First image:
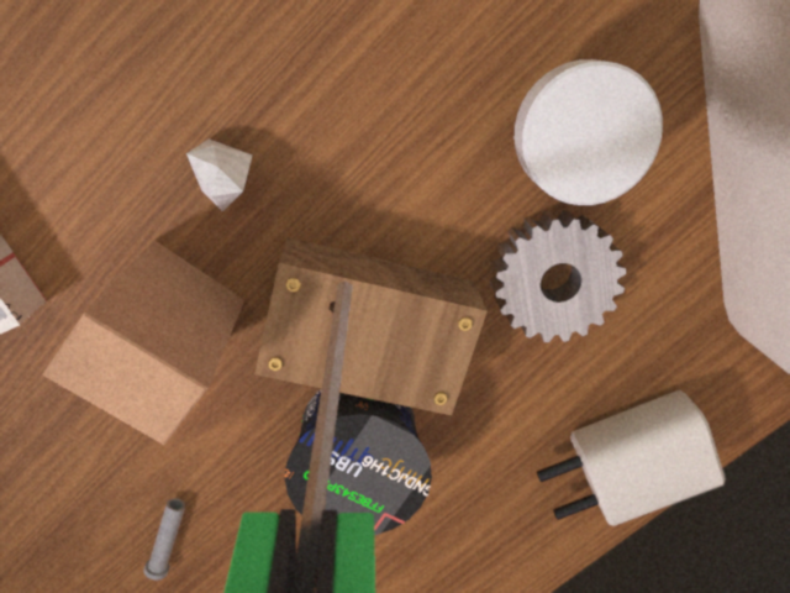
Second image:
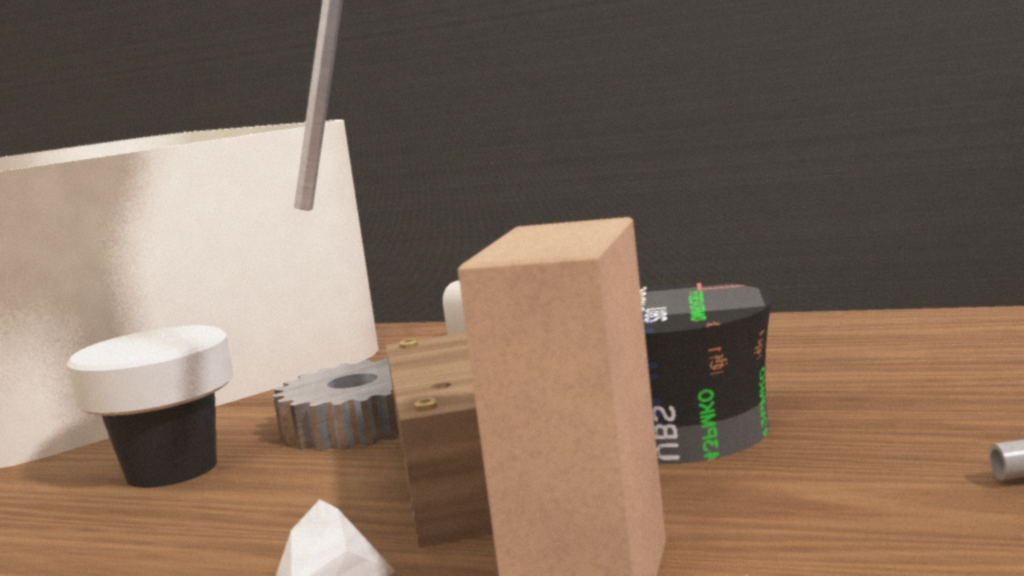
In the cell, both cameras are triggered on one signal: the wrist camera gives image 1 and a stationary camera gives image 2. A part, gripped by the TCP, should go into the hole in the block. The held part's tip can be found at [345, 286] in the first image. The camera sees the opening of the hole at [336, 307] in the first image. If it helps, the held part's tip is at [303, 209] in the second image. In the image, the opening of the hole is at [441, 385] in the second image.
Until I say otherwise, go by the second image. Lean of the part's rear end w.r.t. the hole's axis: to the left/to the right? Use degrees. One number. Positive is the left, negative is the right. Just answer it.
-17
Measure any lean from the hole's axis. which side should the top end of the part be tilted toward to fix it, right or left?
left
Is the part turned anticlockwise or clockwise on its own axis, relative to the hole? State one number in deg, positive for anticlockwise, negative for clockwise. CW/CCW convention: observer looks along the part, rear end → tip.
+13
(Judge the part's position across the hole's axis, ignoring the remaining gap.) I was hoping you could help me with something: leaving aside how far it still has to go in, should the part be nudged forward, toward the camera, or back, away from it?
back
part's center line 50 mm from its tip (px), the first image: [321, 457]
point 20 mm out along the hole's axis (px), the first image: [333, 335]
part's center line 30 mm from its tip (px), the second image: [324, 56]
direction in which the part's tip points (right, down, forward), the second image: [-0.17, 0.97, 0.15]
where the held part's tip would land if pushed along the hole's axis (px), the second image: [334, 405]
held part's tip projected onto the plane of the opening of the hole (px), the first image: [347, 237]
